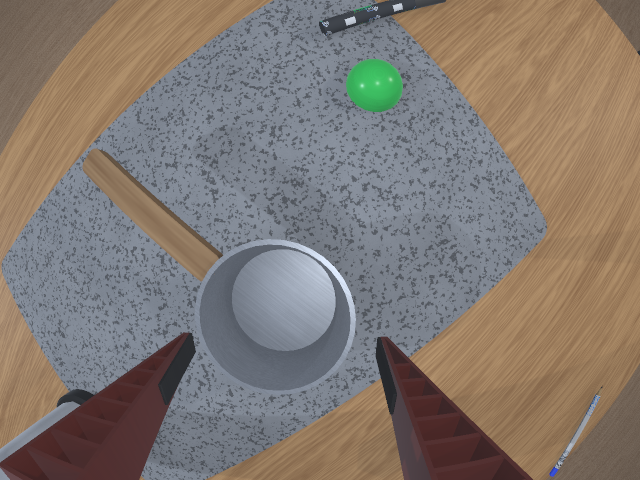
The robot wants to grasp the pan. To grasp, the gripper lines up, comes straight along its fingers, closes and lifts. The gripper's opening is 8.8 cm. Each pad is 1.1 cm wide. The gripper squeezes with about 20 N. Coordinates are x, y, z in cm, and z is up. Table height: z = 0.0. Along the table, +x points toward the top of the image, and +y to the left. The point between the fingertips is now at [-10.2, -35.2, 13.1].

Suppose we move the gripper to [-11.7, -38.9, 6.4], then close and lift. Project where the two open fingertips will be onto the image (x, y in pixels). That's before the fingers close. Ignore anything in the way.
[283, 332] and [411, 330]

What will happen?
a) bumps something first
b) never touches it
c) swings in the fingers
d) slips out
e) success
c

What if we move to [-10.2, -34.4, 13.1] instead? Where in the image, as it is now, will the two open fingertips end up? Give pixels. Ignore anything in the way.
[179, 341] and [359, 346]

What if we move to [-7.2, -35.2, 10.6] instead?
[207, 274] and [369, 275]

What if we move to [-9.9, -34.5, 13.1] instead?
[181, 334] and [362, 339]

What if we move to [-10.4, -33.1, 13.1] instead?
[158, 342] and [333, 351]

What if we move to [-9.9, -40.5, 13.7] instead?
[301, 343] and [482, 335]

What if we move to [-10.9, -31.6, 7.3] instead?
[178, 320] and [305, 326]

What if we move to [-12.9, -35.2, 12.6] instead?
[202, 385] and [372, 390]

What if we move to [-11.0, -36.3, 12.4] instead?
[221, 353] and [395, 354]
